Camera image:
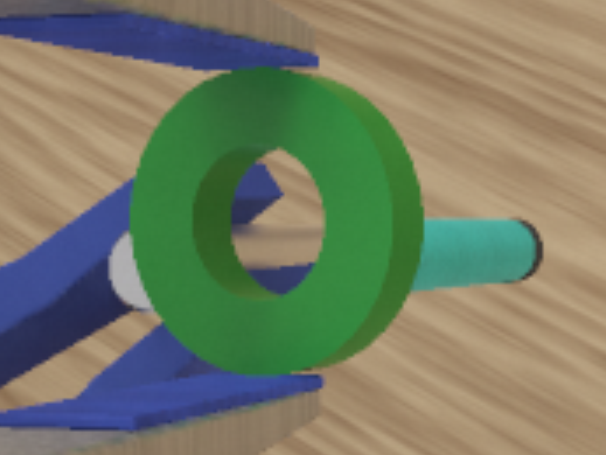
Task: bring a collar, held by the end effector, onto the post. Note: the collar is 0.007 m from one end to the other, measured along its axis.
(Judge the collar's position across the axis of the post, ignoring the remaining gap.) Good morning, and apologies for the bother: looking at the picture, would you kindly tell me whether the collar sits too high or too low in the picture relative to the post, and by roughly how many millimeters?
Too high, by 4.8 mm
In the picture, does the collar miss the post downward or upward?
It misses upward in the picture.
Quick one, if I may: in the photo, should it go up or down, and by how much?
Down, 4.8 mm
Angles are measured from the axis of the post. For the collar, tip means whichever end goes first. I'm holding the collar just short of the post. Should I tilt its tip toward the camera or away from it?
Away from the camera.
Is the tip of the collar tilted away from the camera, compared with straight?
No
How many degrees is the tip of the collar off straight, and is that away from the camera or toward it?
4°, toward the camera
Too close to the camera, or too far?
Too close.
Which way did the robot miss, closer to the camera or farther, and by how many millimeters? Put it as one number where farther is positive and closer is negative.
-22.6 mm
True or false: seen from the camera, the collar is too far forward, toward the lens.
True
